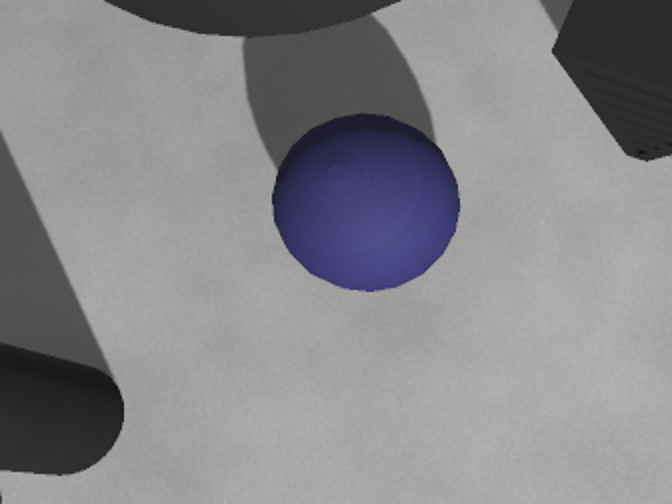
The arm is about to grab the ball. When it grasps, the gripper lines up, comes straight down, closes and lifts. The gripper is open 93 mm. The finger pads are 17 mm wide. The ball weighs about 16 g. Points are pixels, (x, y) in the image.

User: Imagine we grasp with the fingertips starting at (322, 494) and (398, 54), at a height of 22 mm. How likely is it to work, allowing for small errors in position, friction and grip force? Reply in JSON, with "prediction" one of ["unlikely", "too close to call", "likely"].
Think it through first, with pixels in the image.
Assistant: Way in: clear.
The fingers overlap it by 15 mm from their tips.
Width at the pads: 35 mm
Once gripped, the pads press on it about 10° from head-on.
Weight: about 16 g
Center of mass: (368, 202), 2 mm horizontally from the middle of where it's gripped
The pads can hold that.
Answer: {"prediction": "likely"}
